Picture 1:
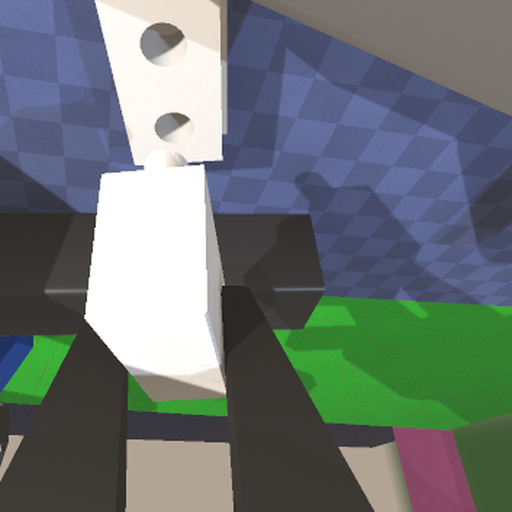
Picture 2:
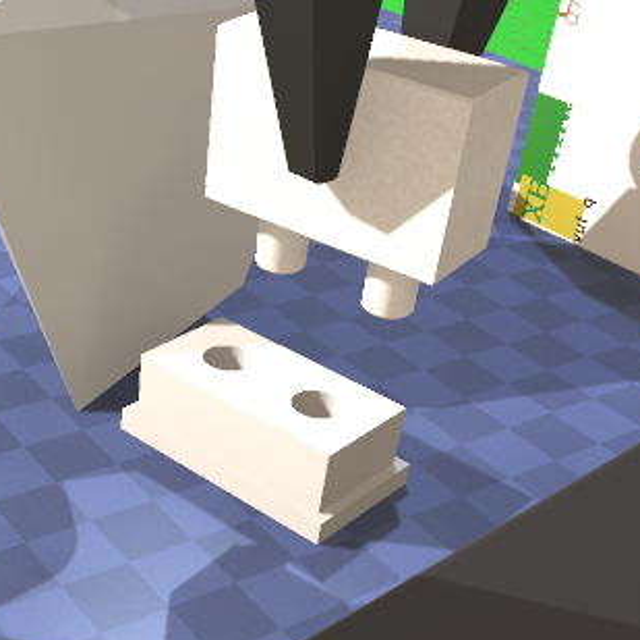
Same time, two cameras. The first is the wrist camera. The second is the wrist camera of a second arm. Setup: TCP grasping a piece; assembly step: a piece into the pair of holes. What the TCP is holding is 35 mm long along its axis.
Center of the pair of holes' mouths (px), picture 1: (169, 90)
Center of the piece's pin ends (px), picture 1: (175, 198)
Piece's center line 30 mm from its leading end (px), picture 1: (173, 341)
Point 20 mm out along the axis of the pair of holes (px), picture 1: (170, 164)
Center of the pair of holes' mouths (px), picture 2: (271, 380)
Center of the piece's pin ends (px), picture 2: (332, 286)
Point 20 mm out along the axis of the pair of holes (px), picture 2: (286, 268)
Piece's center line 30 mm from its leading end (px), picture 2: (364, 82)
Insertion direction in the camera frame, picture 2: [-0.07, 0.77, 0.64]
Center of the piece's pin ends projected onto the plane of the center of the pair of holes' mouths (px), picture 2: (312, 402)
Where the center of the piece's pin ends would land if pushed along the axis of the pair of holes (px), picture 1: (174, 125)

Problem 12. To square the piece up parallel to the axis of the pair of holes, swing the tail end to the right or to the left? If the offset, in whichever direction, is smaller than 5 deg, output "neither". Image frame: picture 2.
neither

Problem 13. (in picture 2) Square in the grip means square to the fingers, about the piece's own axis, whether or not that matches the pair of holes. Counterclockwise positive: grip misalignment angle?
+9°

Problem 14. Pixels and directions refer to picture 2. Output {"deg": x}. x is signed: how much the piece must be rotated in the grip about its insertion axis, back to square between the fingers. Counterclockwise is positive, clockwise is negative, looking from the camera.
{"deg": -9}

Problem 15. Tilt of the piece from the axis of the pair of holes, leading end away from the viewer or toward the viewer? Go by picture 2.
Away

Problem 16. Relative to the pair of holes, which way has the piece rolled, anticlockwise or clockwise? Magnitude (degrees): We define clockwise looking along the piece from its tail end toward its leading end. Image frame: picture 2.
Anticlockwise, 4 deg

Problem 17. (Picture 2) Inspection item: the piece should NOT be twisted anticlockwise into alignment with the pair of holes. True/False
True

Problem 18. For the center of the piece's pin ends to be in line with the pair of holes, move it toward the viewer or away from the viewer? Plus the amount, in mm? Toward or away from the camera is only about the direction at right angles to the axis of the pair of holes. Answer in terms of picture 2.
Away, 4.9 mm

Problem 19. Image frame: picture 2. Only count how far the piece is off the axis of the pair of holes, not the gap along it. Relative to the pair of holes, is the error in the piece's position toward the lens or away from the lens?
Toward the lens
